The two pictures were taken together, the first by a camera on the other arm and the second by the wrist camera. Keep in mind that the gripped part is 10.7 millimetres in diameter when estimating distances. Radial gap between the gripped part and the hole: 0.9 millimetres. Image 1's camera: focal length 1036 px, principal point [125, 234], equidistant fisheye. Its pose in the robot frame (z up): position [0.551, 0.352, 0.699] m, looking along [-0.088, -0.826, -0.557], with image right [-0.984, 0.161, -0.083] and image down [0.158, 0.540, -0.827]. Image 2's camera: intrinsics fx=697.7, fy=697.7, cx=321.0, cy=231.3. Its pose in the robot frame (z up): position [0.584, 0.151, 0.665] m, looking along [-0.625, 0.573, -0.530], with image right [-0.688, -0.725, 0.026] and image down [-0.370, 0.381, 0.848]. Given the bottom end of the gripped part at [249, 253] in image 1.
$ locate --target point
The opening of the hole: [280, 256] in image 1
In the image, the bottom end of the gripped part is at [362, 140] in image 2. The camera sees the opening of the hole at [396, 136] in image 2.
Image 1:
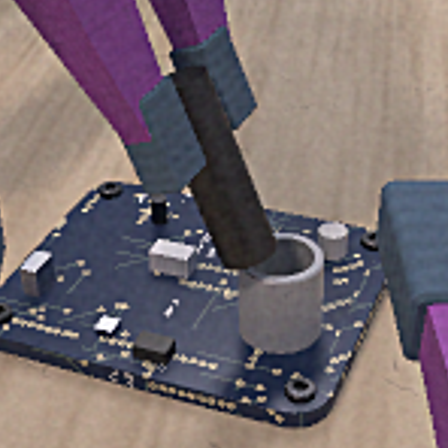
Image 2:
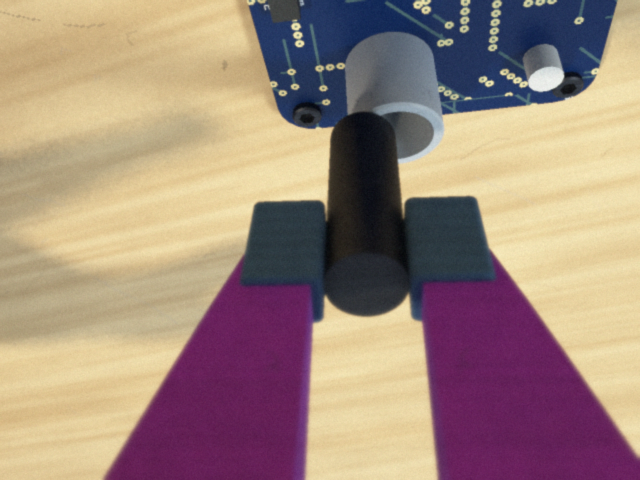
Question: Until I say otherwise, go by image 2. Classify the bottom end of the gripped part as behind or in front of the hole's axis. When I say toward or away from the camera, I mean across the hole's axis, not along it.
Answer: in front

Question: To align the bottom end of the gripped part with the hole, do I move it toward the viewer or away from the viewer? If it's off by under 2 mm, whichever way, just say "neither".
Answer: away
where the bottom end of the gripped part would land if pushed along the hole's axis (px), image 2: [361, 124]

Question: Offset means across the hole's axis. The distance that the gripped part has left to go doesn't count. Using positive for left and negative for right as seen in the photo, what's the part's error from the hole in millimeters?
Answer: +5.6 mm
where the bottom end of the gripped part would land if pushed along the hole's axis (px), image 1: [249, 268]
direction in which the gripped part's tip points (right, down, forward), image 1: [0.39, 0.83, 0.39]

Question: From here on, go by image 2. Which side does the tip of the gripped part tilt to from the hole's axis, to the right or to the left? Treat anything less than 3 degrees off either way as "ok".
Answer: ok

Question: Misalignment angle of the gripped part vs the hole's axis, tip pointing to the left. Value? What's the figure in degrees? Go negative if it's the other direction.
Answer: -0.8
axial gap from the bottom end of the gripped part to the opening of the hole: 3.4 mm

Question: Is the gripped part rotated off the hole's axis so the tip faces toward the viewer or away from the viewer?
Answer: away
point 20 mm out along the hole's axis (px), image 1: [280, 161]
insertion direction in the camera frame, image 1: [0.08, 0.83, 0.56]
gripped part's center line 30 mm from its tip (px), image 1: [187, 105]
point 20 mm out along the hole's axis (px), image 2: [407, 237]
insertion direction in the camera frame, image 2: [-0.03, -0.85, 0.53]
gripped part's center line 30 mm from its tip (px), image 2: [365, 260]
